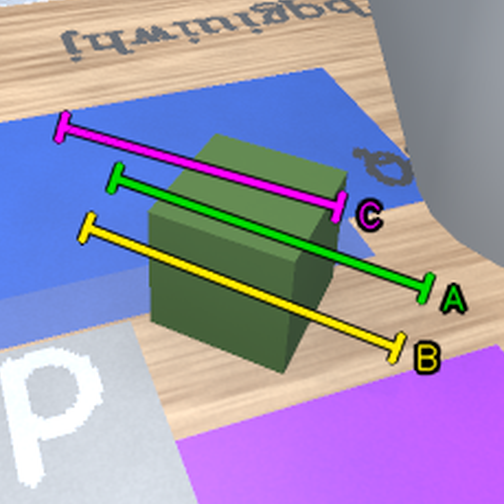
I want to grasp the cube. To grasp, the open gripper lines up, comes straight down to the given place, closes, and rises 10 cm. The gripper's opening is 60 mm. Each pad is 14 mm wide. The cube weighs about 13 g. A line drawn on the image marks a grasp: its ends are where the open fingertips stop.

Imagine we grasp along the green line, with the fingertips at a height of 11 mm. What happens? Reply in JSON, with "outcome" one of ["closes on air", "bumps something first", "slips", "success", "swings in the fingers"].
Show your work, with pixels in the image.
Open fingertips: (115, 178) and (425, 288)
Way in: clear.
The fingers overlap it by 13 mm from their tips.
Width at the pads: 24 mm
Once gripped, the pads press on it head-on.
Weight: about 13 g
Center of mass: (247, 247), 8 mm horizontally from the middle of where it's gripped
The pads can hold that.
Answer: {"outcome": "success"}
